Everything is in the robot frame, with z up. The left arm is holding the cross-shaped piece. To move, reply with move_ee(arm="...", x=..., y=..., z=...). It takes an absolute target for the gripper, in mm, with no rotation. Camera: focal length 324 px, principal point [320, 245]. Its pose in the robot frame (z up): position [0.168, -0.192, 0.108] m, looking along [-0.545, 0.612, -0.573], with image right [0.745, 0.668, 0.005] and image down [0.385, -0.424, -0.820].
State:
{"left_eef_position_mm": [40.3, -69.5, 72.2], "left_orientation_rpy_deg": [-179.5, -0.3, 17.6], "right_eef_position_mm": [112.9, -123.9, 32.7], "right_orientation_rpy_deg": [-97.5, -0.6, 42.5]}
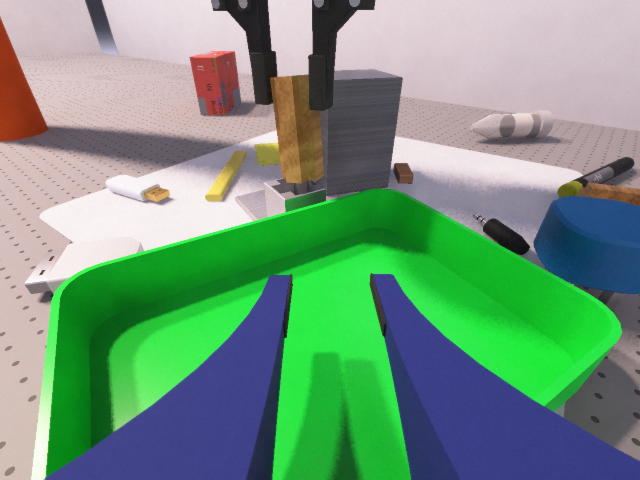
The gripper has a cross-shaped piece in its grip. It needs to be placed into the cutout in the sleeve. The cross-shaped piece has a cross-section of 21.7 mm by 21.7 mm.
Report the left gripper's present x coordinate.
40.3 mm
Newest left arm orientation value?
[-179.5, -0.3, 17.6]
